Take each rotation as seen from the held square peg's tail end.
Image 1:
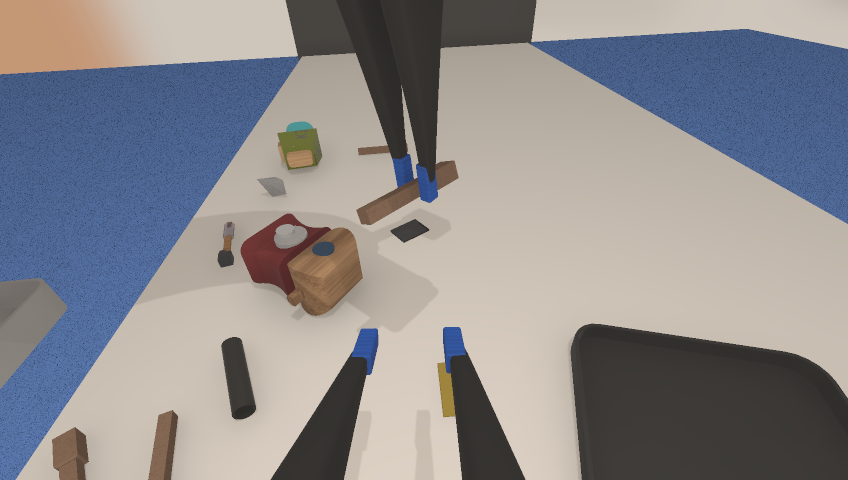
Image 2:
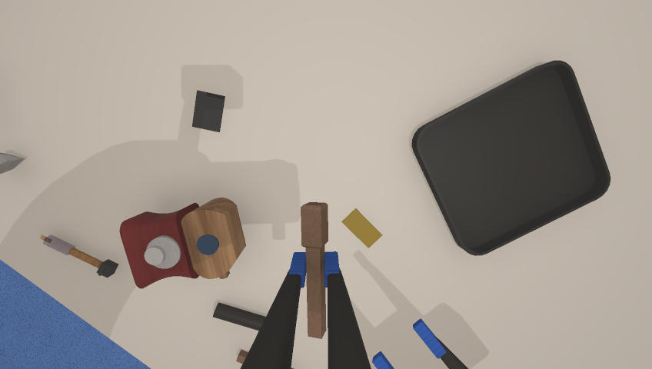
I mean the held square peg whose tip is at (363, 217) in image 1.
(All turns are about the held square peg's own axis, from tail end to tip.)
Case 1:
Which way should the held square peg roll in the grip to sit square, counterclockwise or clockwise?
counterclockwise

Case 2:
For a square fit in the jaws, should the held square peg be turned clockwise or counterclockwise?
counterclockwise
